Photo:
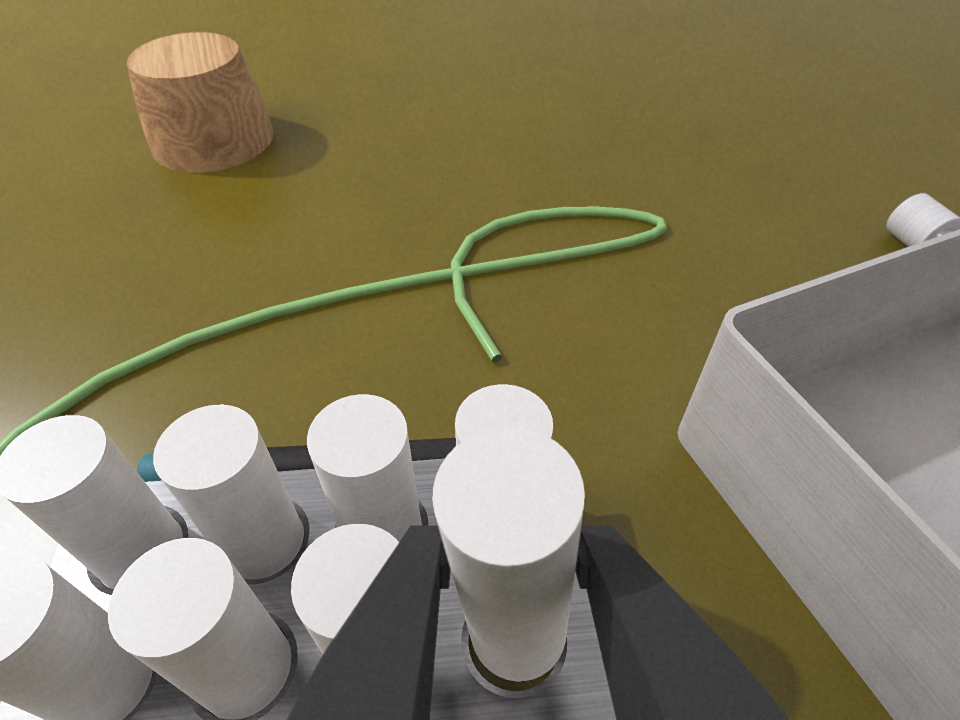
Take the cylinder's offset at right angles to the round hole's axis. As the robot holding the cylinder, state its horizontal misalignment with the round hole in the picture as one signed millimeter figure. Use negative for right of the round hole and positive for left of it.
-0.7 mm
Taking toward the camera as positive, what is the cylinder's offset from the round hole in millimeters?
1.3 mm
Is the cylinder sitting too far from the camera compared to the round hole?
No
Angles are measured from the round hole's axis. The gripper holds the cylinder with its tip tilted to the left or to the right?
The tip is tilted to the right.
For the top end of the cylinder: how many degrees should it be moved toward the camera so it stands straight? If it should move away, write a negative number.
-3°
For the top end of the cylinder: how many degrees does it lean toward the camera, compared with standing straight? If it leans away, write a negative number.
+3°
